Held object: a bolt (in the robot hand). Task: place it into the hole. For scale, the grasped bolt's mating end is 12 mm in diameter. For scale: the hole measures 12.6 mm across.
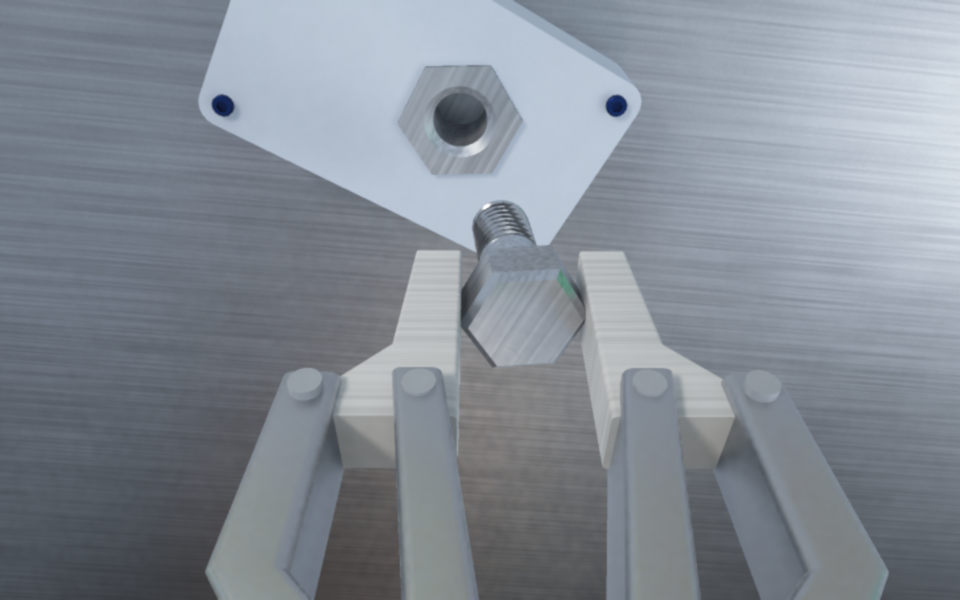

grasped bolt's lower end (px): [500, 225]
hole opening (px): [460, 122]
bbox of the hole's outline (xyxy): [432, 95, 487, 149]
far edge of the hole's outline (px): [460, 149]
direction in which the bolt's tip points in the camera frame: [-0.09, -0.53, 0.84]
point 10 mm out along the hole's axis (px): [459, 136]
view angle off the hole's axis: 17 deg
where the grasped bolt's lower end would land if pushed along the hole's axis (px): [497, 179]

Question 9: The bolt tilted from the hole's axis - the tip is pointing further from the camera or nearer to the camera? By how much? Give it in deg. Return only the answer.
0 deg

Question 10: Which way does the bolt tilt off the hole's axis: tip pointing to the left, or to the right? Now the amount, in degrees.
left, 5 deg

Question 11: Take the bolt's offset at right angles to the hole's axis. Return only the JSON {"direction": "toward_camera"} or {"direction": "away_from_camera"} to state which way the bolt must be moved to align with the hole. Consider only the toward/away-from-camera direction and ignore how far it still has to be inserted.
{"direction": "toward_camera"}

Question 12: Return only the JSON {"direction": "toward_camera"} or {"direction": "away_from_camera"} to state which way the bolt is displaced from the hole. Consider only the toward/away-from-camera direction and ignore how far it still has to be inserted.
{"direction": "away_from_camera"}
